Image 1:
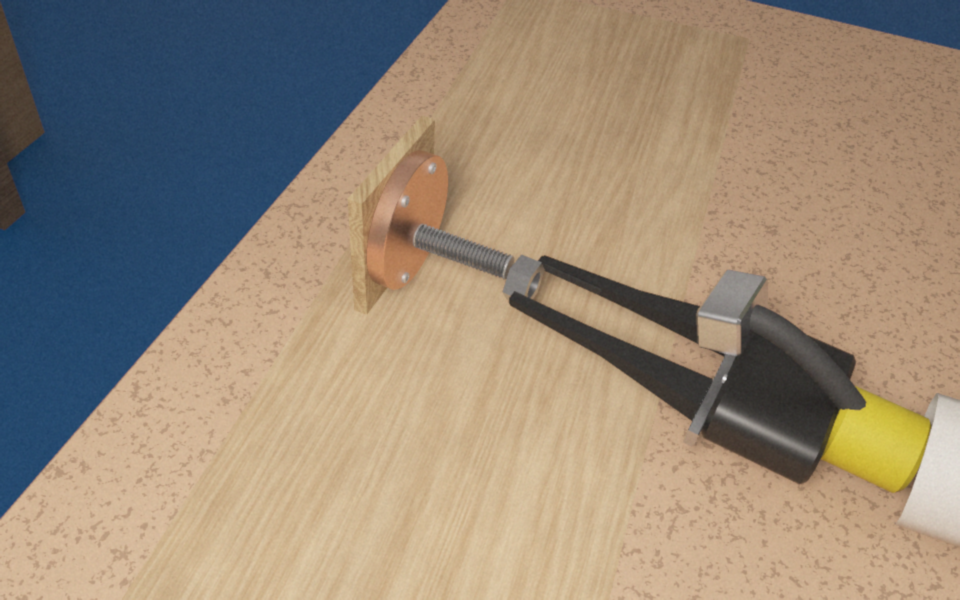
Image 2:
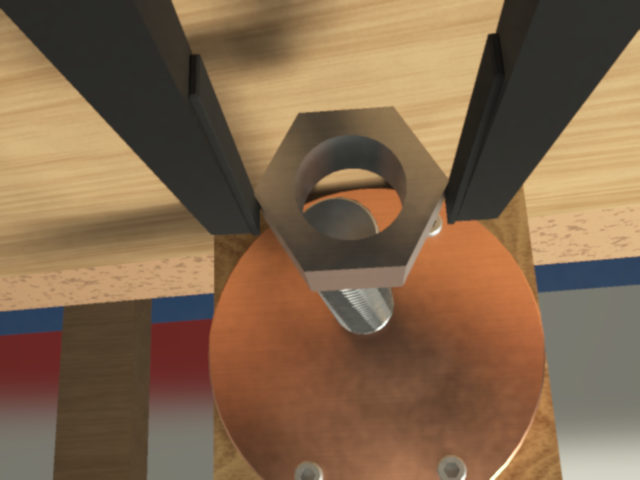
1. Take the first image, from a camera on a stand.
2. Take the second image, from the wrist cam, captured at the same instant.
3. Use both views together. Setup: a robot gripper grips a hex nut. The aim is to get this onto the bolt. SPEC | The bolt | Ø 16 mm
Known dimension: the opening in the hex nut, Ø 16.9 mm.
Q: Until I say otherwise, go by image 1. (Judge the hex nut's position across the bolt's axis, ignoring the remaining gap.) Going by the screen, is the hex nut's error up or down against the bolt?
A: The error is down on the screen.
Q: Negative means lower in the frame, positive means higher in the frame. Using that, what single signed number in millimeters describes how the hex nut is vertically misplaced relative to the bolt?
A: -4.3 mm
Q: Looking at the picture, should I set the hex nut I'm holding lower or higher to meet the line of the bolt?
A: higher
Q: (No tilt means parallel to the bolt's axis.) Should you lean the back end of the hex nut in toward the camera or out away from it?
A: away
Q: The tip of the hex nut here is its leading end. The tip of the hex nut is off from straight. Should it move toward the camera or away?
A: toward
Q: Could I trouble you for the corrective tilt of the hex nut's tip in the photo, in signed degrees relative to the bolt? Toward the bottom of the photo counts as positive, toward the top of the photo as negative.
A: +3°
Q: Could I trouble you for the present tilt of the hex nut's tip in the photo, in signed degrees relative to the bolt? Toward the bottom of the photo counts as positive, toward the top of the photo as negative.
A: -3°
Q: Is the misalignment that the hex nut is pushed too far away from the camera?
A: No
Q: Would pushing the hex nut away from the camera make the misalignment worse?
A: No
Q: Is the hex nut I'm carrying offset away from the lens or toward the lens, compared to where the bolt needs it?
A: It's offset toward the lens.
